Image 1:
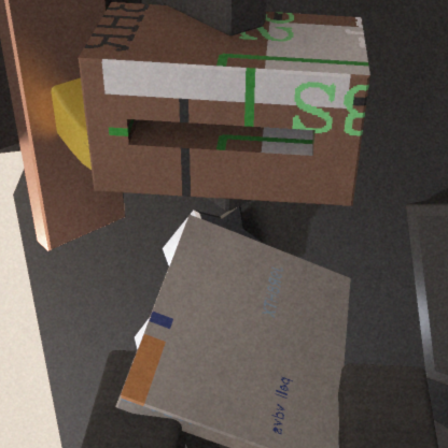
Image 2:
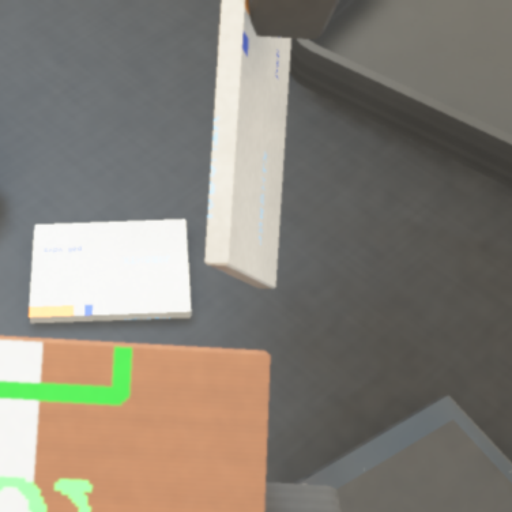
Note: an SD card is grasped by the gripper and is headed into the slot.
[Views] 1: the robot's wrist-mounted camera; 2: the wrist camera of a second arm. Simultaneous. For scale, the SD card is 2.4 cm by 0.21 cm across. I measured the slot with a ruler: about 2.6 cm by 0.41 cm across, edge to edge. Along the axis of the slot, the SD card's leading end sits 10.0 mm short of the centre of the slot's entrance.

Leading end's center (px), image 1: x=268, y=251
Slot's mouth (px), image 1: x=221, y=137
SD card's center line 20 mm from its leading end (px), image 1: x=245, y=356
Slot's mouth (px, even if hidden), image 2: x=121, y=364
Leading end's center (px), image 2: x=244, y=278
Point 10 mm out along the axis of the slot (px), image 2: x=127, y=256
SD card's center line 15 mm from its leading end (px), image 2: x=253, y=130
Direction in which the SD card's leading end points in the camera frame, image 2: [-0.07, 1.00, -0.03]
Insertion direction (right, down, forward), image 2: [-0.05, 0.99, -0.12]
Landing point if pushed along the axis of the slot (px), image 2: x=240, y=377
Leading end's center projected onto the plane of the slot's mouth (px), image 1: x=271, y=209

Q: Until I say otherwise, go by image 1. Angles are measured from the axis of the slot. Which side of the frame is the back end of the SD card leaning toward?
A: Left

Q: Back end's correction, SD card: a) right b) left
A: a

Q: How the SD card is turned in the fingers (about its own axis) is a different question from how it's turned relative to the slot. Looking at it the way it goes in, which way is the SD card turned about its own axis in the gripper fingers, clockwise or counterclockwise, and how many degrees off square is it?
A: 19° clockwise

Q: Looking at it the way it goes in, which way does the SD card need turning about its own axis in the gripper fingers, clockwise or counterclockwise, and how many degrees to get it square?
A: 19° counterclockwise

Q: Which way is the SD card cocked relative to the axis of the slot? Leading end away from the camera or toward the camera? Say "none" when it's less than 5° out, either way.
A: none

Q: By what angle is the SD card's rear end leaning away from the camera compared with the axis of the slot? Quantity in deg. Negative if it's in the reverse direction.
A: +1

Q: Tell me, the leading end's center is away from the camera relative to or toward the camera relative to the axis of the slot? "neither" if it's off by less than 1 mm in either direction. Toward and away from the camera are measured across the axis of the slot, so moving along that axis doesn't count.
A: Away

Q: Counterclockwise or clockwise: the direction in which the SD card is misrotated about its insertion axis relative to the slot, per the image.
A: clockwise

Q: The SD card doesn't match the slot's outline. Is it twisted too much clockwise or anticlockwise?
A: clockwise

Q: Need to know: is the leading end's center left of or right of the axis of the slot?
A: Right

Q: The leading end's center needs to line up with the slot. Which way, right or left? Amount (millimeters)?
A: 8.4 mm left
